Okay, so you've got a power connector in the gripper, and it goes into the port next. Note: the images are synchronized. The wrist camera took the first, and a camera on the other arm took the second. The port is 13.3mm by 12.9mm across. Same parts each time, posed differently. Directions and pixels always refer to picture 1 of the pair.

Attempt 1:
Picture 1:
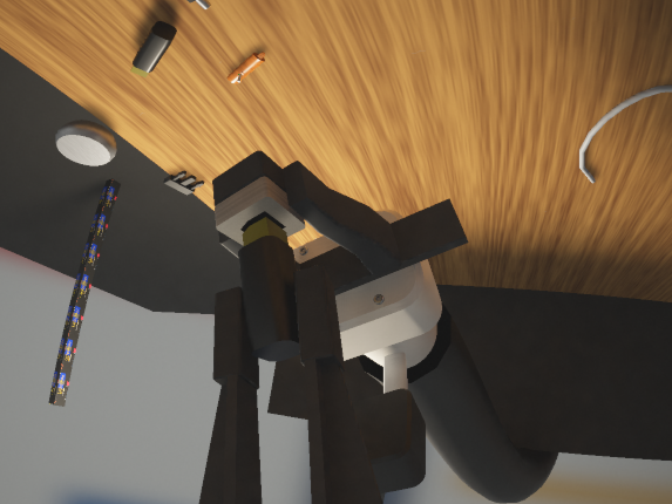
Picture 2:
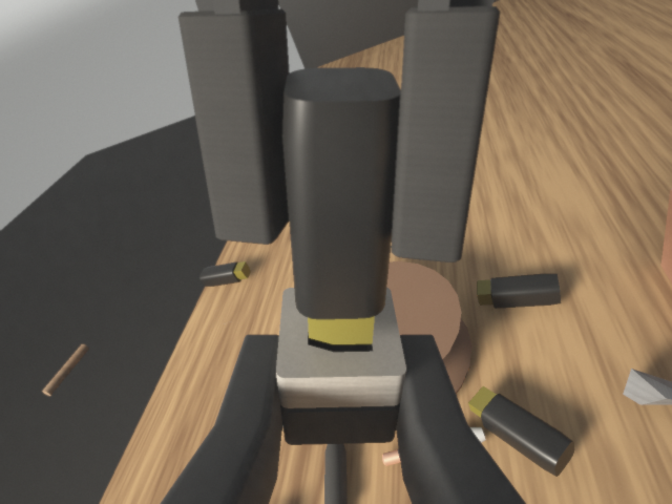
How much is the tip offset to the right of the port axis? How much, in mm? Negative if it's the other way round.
0.1
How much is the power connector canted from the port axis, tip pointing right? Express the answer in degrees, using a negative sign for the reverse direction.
0
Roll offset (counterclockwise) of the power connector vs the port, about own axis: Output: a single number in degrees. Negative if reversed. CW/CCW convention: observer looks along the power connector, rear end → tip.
0
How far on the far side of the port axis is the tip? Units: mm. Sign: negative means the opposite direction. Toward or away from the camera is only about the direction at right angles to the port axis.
0.2
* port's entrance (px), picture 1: [261, 227]
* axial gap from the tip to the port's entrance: 2.0 mm

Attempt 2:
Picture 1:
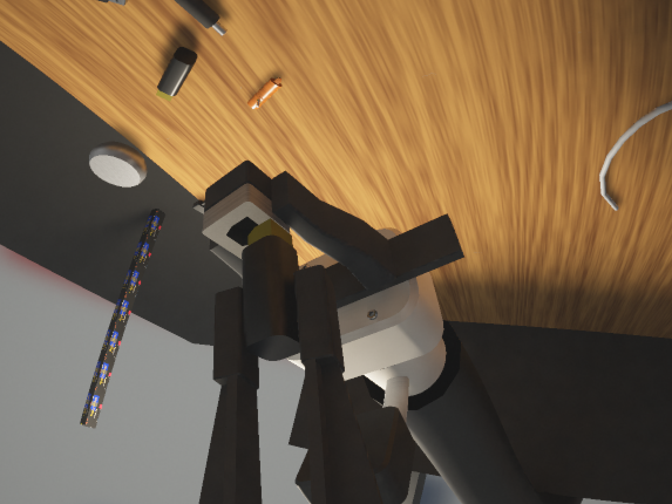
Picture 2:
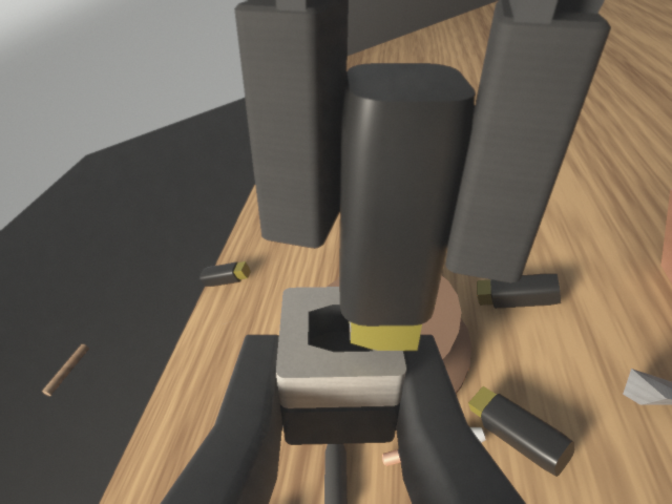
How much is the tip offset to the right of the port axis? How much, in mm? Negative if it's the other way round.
8.1
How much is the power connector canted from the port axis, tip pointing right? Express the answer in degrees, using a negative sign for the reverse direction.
-1
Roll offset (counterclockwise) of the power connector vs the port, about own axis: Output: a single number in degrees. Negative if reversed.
-1
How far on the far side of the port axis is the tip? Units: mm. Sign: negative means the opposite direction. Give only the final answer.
-2.9
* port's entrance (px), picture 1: [246, 233]
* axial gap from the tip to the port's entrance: 3.4 mm

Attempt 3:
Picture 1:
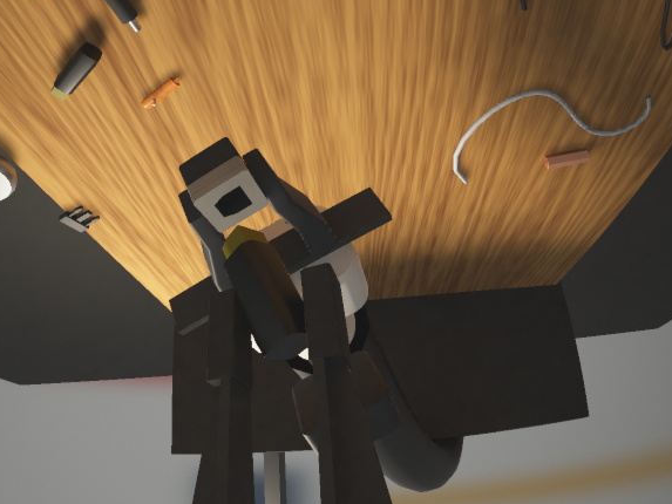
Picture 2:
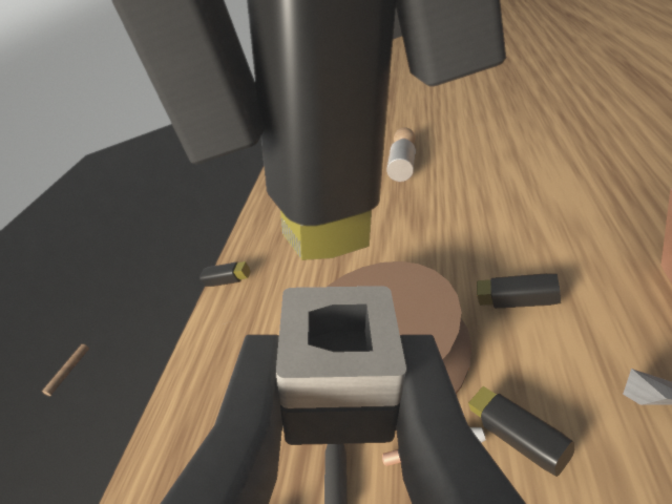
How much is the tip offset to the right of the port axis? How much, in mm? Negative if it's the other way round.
-3.5
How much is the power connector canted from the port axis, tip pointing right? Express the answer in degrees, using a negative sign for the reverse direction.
0
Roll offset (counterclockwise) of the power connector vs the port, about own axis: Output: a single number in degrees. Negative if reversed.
26
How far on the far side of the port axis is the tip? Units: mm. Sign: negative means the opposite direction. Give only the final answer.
-2.4
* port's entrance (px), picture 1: [232, 203]
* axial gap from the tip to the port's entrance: 20.7 mm

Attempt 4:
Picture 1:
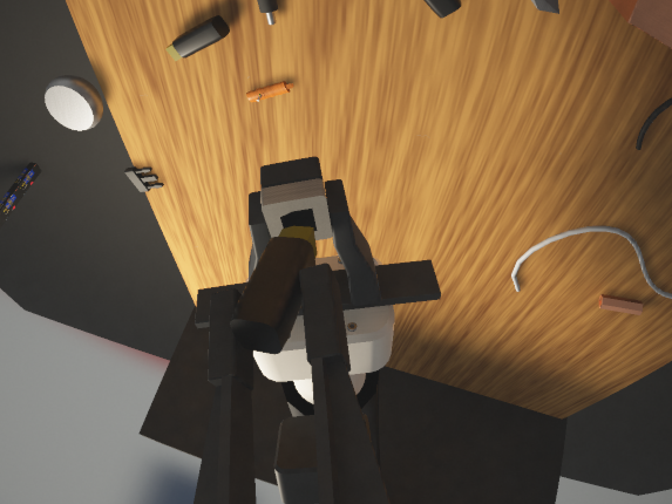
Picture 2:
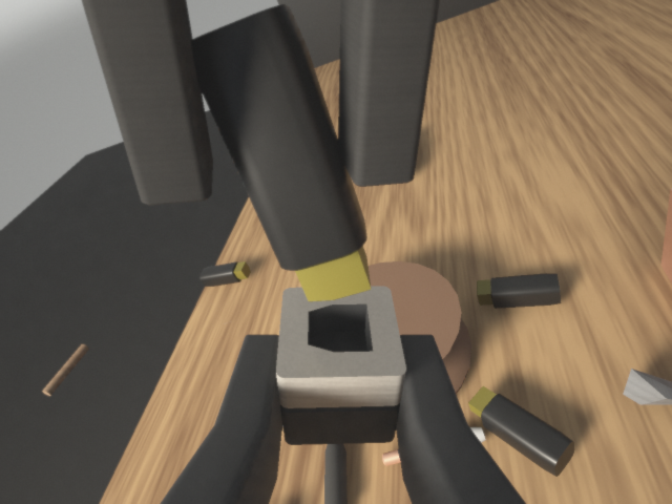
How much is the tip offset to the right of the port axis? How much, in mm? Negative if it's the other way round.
-0.2
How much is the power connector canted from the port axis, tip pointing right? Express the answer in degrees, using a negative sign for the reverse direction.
20
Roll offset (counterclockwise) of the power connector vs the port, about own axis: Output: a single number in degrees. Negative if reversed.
0
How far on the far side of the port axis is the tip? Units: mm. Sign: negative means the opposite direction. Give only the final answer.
-2.2
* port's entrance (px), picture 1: [298, 222]
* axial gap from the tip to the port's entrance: 10.6 mm

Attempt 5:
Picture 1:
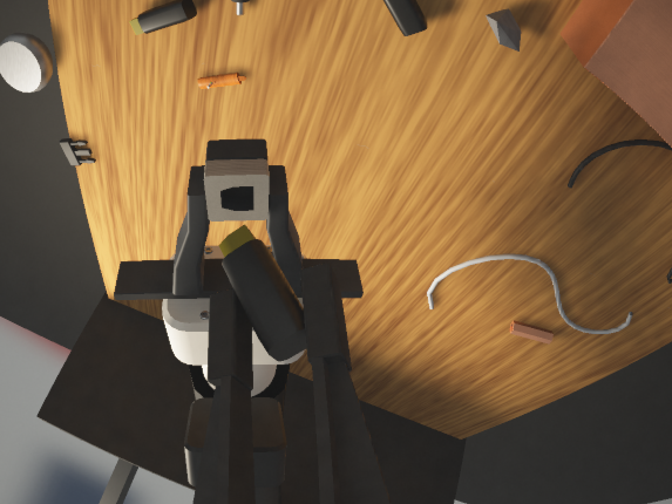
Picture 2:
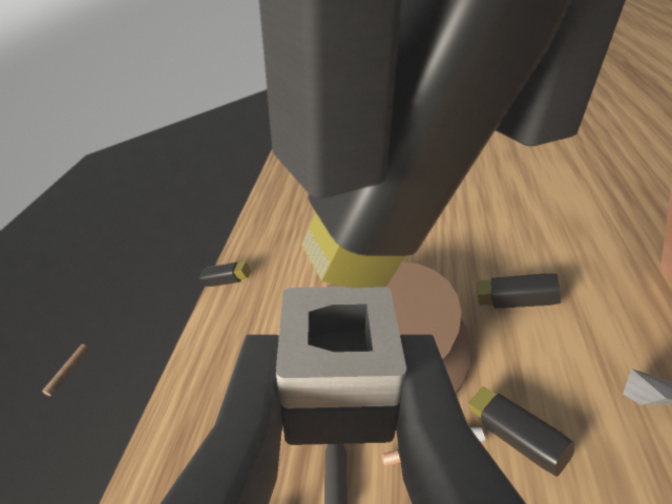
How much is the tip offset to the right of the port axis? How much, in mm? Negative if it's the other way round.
0.1
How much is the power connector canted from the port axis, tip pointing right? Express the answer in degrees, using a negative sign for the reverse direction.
-22
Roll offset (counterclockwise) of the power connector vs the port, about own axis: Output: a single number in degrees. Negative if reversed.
24
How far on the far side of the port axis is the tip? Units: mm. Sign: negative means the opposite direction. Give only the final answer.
3.2
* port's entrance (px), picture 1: [237, 199]
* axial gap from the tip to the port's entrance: 19.7 mm
